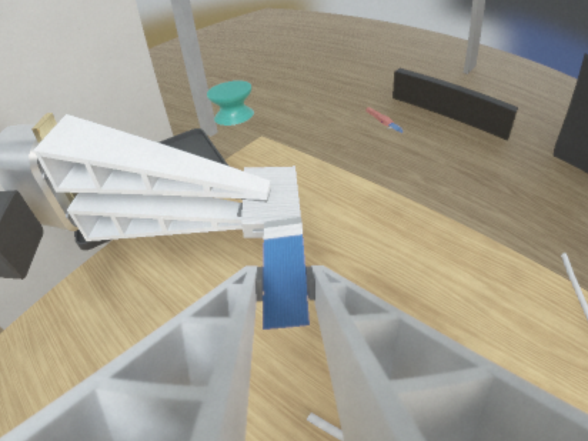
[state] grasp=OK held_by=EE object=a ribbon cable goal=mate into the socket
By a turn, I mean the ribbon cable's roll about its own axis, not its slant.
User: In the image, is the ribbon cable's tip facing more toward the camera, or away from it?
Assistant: away
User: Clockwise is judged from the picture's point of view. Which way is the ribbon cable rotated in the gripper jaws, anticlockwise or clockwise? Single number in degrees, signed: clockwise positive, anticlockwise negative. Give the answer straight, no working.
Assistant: -10.6
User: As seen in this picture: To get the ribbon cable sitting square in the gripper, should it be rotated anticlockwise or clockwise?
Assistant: clockwise
